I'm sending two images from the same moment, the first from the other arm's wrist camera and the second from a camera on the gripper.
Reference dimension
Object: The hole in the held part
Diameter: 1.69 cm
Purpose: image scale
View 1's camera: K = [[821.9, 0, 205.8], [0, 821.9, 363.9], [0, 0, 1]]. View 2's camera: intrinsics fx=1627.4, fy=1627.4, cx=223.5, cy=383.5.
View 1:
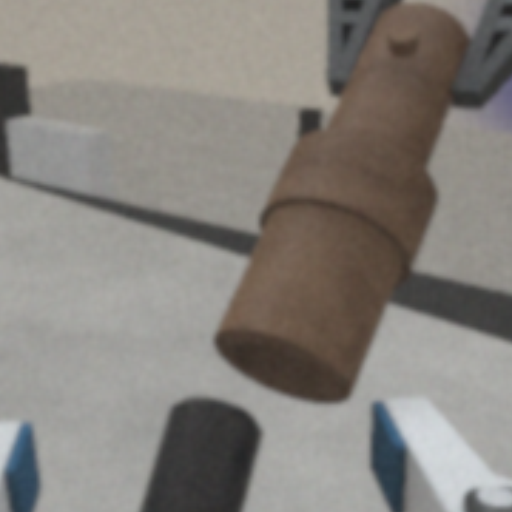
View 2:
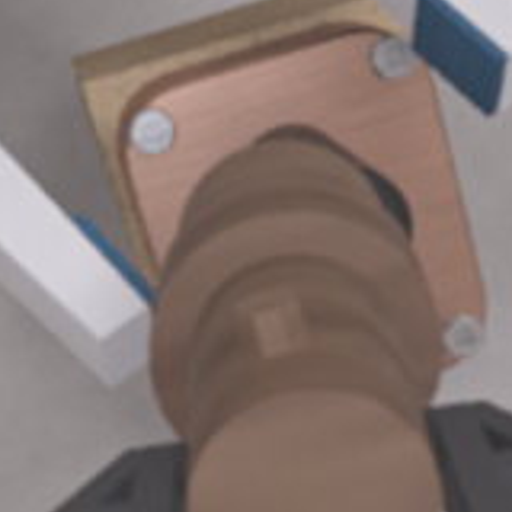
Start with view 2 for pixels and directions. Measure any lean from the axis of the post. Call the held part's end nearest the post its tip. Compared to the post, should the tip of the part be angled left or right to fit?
Left.
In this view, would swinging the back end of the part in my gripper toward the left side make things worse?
Yes
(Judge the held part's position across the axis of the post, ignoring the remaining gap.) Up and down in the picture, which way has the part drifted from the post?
Up
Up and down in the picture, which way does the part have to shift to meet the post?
Down
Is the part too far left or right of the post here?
left
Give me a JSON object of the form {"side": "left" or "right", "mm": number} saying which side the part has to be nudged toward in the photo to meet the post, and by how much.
{"side": "right", "mm": 10.0}
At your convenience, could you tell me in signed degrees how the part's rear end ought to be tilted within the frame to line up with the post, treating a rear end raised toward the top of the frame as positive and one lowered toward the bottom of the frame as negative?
+4°
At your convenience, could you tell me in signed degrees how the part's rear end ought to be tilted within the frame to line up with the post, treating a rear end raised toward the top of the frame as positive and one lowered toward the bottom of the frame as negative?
+4°
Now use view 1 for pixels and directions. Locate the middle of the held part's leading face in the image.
(280, 369)
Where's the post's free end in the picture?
(219, 410)
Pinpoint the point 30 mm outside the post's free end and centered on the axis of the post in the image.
(262, 257)
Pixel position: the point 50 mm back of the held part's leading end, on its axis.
(381, 135)
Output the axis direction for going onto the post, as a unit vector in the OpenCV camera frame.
[-0.26, 0.91, -0.33]
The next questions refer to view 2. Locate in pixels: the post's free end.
(352, 235)
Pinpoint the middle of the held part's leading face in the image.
(282, 243)
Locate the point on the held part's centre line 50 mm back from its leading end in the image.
(301, 397)
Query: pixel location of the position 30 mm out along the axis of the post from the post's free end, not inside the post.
(410, 291)
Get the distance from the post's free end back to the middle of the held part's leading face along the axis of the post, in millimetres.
7.8 mm
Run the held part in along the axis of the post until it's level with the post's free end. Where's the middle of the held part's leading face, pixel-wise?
(271, 230)
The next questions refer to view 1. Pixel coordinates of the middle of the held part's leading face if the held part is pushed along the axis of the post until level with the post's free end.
(269, 413)
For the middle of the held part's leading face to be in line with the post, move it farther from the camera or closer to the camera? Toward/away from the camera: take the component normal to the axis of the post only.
Farther
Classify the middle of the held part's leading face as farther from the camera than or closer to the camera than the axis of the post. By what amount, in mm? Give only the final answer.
Closer, 5.9 mm
